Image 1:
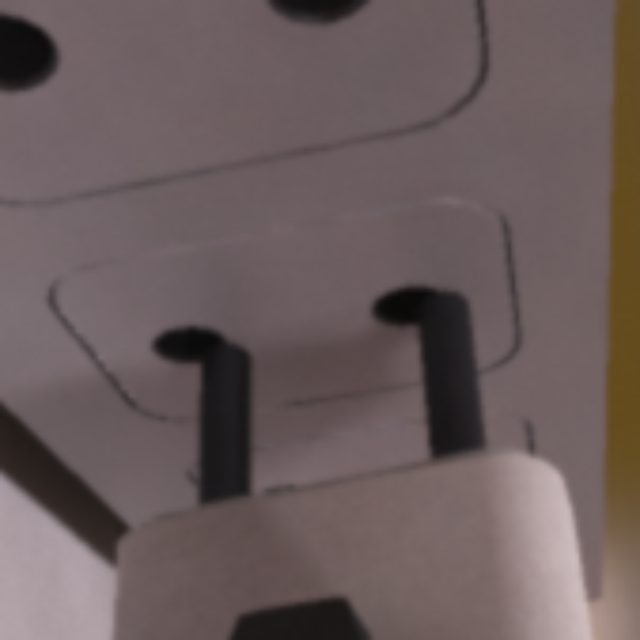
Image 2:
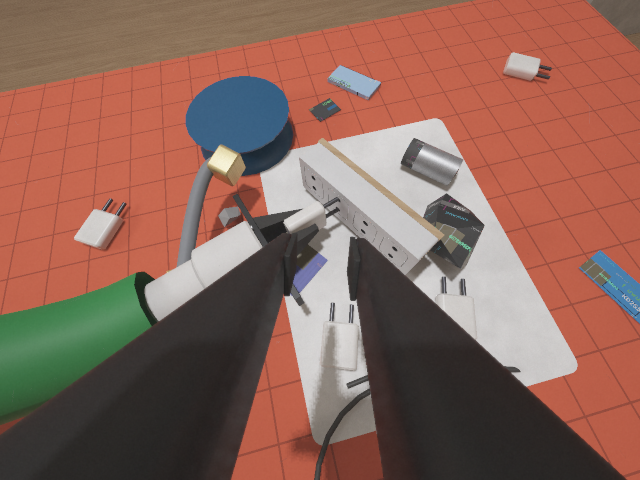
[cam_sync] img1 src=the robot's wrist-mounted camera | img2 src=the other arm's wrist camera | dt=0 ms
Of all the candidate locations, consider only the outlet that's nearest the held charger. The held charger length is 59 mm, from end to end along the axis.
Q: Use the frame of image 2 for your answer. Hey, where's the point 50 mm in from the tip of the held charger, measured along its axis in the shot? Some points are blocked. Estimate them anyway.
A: (296, 228)
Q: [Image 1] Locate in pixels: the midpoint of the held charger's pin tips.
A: (331, 330)
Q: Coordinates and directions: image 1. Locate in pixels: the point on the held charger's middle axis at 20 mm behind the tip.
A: (341, 535)
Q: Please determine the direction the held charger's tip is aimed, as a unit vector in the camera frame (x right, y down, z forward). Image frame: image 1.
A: [-0.02, -0.86, 0.50]
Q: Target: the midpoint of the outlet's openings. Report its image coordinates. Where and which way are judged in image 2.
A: (338, 204)
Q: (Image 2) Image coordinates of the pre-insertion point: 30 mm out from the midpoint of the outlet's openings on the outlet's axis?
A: (317, 222)
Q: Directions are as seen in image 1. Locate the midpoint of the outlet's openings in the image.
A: (297, 326)
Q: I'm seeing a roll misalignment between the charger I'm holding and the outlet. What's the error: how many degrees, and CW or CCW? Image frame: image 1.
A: 5° CCW
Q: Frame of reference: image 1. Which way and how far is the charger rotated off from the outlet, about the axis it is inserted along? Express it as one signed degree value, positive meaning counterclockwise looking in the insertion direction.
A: +5°
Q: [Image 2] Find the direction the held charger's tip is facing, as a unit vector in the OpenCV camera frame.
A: [0.84, -0.51, 0.18]
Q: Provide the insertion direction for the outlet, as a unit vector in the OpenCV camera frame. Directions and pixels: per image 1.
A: [-0.07, -0.94, 0.34]
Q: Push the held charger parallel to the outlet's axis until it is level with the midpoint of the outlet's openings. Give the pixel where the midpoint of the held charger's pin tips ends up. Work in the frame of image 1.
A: (331, 324)
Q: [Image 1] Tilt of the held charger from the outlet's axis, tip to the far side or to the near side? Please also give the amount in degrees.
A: Far side, 11 degrees
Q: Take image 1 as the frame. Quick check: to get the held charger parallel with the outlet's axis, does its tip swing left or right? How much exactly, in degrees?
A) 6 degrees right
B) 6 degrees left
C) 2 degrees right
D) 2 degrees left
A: D
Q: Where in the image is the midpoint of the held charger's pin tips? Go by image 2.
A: (338, 203)
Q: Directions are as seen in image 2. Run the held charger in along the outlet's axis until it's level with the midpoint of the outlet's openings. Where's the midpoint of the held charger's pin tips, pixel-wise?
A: (338, 203)
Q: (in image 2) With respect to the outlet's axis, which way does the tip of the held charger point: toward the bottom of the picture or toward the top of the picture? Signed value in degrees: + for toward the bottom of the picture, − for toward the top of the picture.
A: 10
